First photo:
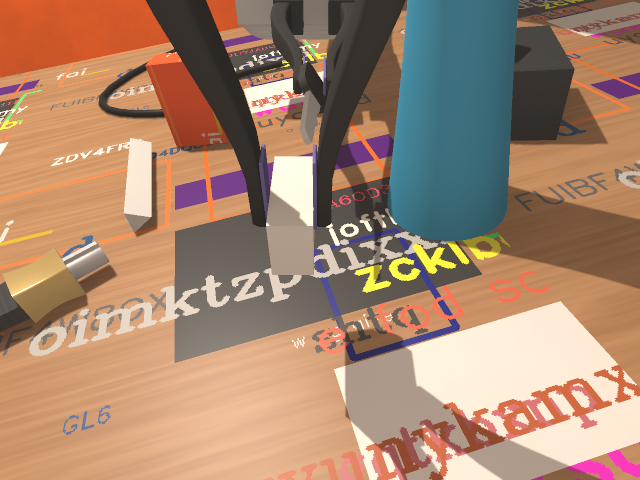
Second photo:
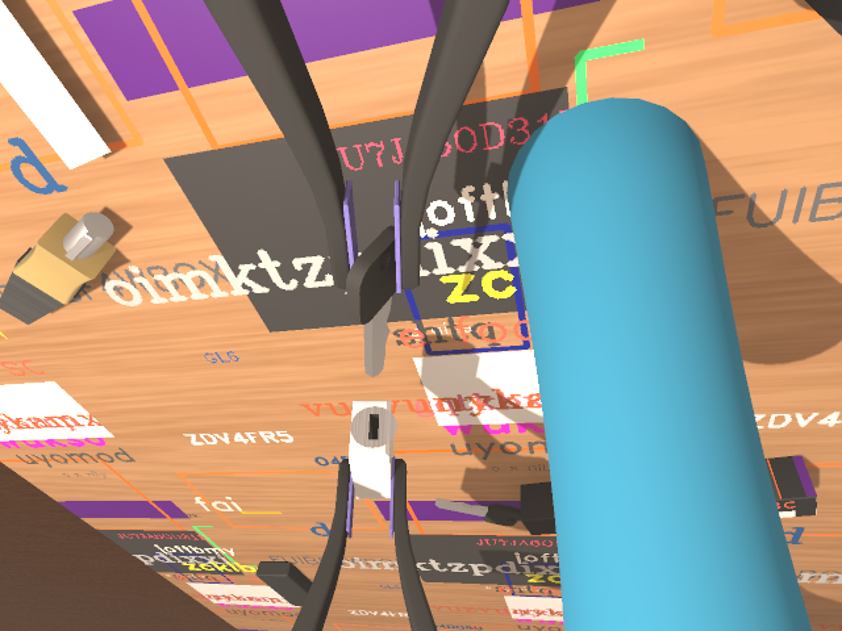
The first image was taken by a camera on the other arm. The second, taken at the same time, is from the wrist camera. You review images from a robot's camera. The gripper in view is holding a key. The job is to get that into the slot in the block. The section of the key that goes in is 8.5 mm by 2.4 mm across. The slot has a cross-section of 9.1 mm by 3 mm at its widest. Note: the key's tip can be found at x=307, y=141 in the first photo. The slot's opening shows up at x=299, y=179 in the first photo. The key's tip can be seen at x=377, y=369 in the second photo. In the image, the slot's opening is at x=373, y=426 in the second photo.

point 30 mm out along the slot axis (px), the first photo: x=301, y=130
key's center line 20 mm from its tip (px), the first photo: x=311, y=112
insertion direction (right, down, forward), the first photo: [0.00, 0.72, -0.70]
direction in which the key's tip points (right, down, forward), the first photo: [-0.05, 0.75, -0.66]
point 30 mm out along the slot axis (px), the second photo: x=368, y=372
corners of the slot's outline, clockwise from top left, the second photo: x=369, y=413, x=379, y=413, x=378, y=439, x=368, y=439
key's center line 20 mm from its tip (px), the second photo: x=377, y=327
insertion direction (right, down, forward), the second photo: [-0.01, 0.64, 0.77]
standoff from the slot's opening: 27.1 mm
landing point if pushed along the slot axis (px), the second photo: x=381, y=418
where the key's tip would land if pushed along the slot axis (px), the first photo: x=306, y=186
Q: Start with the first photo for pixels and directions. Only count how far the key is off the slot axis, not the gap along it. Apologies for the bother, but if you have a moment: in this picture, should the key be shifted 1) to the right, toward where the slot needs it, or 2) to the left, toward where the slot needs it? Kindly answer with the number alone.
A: 2
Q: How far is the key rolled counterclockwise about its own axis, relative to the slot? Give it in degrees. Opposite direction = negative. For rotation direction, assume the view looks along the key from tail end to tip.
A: -32
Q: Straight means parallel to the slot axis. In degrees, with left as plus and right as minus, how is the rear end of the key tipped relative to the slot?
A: -3°
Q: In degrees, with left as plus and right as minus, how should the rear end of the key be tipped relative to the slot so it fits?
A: +3°
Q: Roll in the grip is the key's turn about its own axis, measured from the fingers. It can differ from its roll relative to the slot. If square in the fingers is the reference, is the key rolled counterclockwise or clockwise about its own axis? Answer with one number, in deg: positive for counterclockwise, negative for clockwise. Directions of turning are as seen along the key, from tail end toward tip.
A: -32
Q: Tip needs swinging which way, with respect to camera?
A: Toward the camera.
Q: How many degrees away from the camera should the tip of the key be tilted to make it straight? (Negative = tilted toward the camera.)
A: -3°
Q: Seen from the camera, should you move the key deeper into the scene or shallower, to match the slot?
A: Shallower
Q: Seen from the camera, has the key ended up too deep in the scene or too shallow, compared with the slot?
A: Too deep
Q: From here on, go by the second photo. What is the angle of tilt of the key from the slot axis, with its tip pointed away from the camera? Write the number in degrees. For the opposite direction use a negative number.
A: 3
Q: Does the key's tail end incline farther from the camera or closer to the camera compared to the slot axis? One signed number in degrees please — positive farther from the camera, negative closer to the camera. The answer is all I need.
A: -3
